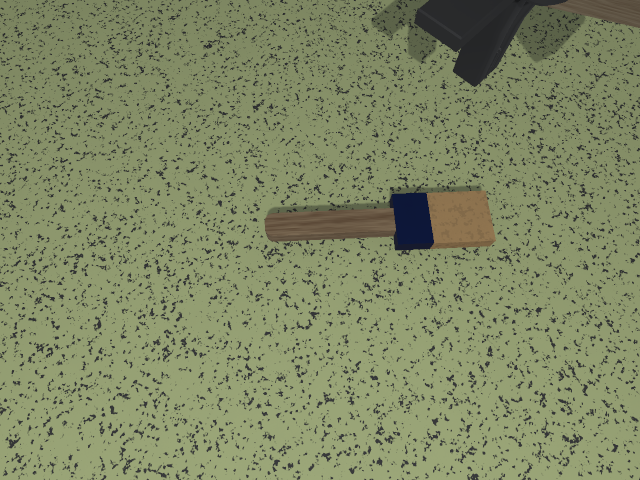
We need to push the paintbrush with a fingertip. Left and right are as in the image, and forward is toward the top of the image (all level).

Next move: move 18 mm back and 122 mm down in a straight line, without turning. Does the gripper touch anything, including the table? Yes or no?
No
